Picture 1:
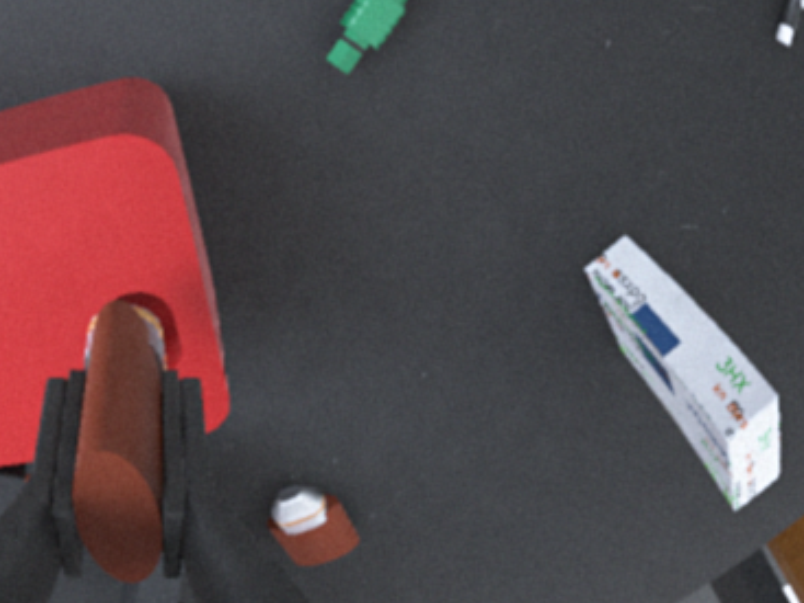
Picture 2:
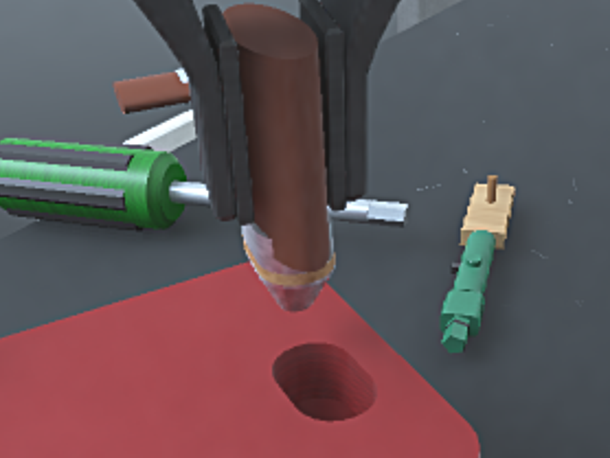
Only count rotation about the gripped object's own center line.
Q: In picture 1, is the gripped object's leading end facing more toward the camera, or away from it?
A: away

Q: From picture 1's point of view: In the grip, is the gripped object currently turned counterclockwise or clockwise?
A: counterclockwise

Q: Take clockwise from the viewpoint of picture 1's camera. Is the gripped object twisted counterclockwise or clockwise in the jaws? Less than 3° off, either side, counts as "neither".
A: counterclockwise

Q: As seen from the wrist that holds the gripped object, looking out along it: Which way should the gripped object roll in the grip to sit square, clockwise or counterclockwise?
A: clockwise

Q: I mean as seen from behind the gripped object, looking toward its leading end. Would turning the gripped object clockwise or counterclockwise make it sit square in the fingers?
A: clockwise
